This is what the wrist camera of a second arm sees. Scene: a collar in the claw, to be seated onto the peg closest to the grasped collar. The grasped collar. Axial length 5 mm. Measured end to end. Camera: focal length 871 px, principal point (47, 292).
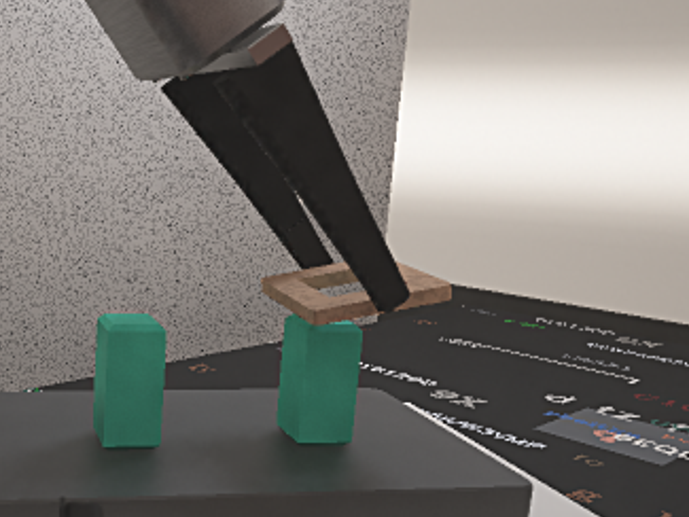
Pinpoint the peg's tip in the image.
(323, 318)

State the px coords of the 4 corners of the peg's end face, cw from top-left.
(293, 313), (334, 313), (355, 324), (311, 324)

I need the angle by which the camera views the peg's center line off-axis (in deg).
78.3

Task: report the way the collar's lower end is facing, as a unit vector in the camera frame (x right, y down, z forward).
[0.15, 0.95, 0.25]

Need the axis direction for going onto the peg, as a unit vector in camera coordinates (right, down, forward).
[-0.03, 0.98, 0.19]

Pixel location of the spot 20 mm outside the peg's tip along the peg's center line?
(328, 261)

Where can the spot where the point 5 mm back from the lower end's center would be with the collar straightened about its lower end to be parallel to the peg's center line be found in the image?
(352, 281)

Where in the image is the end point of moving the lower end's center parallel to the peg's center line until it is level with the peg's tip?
(348, 316)

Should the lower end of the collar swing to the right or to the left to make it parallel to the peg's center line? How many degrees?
8.7 degrees left

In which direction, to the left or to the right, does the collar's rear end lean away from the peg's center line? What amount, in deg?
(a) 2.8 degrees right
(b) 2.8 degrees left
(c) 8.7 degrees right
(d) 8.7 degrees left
d

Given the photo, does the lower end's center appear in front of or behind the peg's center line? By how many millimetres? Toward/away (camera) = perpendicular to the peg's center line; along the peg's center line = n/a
Unclear from this view: probably between 2.0 mm behind and 17.0 mm behind. I'd look again from closer, or from another side.

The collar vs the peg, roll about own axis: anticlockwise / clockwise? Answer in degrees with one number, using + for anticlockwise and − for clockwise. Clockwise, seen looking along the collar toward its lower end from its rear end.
0.0

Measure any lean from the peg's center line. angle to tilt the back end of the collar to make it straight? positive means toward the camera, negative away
-7.1°

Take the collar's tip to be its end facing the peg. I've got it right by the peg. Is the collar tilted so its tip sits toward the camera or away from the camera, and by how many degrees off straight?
Tip away from the camera, 7.1°

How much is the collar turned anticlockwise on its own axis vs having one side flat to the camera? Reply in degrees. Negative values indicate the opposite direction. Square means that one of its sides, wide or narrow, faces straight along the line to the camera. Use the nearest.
24.9
